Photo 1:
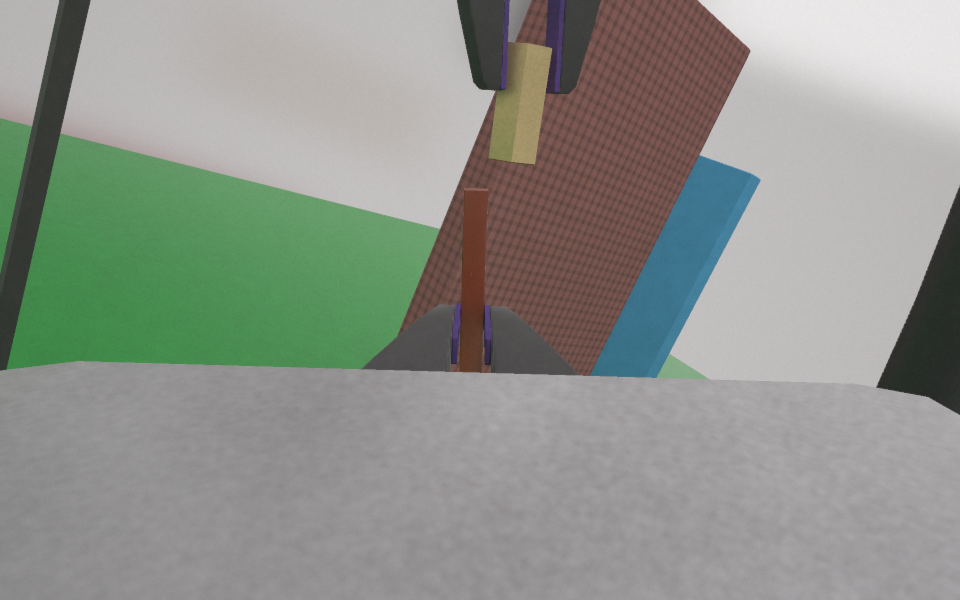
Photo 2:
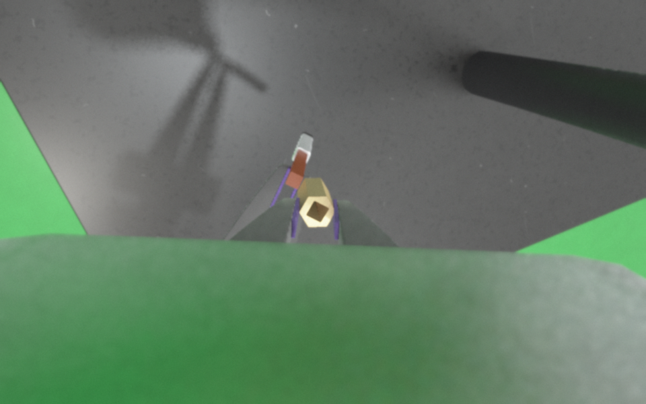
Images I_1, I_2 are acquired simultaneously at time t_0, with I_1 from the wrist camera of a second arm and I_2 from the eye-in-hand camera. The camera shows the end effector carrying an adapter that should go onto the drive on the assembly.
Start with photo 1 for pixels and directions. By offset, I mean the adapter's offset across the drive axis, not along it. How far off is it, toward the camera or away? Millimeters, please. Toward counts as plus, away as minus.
-1 mm
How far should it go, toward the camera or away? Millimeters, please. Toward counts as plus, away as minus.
+1 mm
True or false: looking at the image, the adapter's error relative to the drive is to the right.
True
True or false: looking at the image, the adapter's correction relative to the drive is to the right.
False
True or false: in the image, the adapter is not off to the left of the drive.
True
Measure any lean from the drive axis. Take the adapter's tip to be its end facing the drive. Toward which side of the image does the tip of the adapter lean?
Left
